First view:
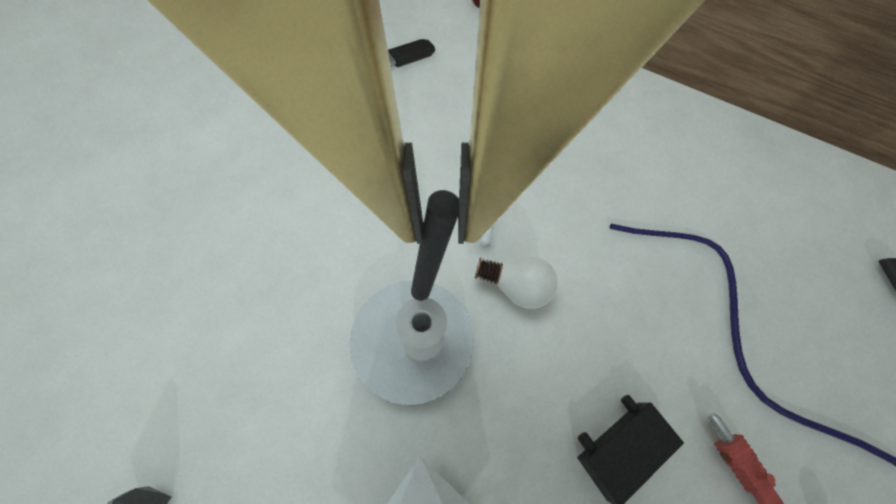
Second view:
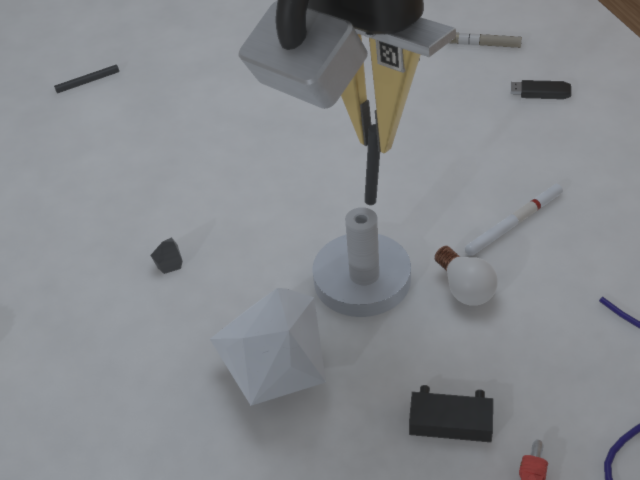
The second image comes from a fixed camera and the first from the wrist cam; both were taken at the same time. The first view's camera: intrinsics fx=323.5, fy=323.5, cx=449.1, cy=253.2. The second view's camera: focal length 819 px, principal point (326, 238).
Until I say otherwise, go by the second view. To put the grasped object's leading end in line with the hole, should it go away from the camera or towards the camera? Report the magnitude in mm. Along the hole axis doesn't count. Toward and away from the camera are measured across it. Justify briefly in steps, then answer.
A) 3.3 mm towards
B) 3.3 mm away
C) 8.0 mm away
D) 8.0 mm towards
The second view: tip at (370, 200), hole at (361, 218)
The first view: tip at (420, 291), hole at (421, 321)
Let g be the gap along the axis, d the offset away from the second view's camera, and s the offset to the right in the second view
s ≈ 6.3 mm
In the second view it looks 10.6 mm out along the axis: 0.72 g + 0.69 d - 0.01 s = 10.6
In the first view it looks 0.4 mm across the axis (right is positive): -0.59 d + 0.81 s = 0.4
Solving: g = 7.2 mm, d = 8.0 mm
So: D
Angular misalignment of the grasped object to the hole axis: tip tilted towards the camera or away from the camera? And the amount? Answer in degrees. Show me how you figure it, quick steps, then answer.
Tip at (370, 200)
50 mm back along its center line: (374, 141)
If it were straight, that would be at (367, 138)
The difference has a component of 3.9 px towards the camera
At about 1.07 px/mm, that's 3.9 / 1.07 = 3.6 mm
Its rear end leans asin(3.6 / 50) = 4° that way, so its tip points away from the camera
So: 4° away
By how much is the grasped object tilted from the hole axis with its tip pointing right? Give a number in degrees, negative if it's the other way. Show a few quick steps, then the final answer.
Tip at (370, 200)
50 mm back along its center line: (374, 141)
If it were straight, that would be at (367, 138)
The difference has a component of 6.9 px right
At about 1.72 px/mm, that's 6.9 / 1.72 = 4.0 mm
Its rear end leans asin(4.0 / 50) = 5° that way, so its tip points left
So: -5
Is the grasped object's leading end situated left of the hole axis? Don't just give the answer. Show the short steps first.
Tip at (370, 200), hole at (361, 218)
Gap along the axis ≈ 7.0 mm
Pushed straight in, it lands at (370, 209)
Its miss has a component of 10.0 px right
Scale that way ≈ 1.59 px/mm
Offset = 10.0 / 1.59 = 6.3 mm
So: No
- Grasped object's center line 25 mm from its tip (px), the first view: (427, 266)
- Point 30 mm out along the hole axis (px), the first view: (420, 298)
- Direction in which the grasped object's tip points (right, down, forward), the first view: [-0.17, 0.43, 0.89]
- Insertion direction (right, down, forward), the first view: [-0.06, 0.43, 0.90]
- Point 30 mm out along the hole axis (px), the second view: (359, 182)
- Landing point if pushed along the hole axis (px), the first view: (420, 297)
